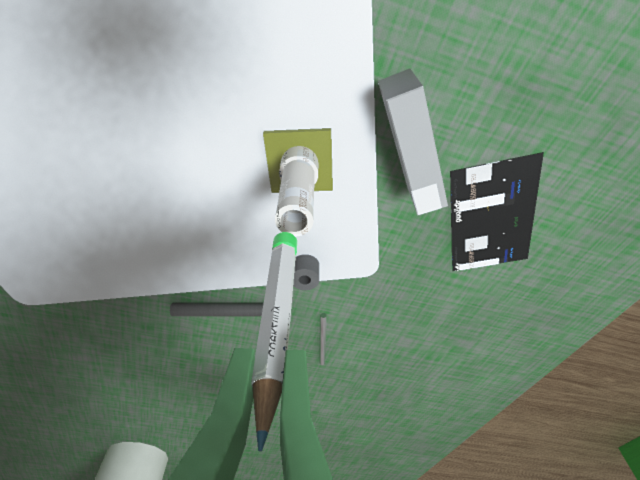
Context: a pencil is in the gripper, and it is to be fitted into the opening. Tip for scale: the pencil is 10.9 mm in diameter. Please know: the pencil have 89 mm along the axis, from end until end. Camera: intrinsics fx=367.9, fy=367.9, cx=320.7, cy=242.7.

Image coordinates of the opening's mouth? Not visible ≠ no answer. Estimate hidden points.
(294, 221)
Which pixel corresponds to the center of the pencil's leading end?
(285, 240)
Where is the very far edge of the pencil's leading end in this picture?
(284, 247)
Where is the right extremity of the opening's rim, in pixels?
(307, 222)
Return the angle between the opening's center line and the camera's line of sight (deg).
35°
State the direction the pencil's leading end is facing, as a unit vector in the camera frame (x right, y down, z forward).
[0.00, -0.62, 0.78]
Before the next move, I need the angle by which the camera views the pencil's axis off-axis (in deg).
39°
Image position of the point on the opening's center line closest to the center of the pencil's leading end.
(292, 234)
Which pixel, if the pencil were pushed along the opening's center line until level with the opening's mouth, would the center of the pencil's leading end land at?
(287, 226)
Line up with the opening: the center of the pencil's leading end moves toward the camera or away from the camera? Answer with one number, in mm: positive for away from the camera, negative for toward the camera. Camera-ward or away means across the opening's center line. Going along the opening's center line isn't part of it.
-3.7
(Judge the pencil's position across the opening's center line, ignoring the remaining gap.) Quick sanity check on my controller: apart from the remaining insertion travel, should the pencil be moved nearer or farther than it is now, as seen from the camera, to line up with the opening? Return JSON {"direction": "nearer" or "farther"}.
{"direction": "nearer"}
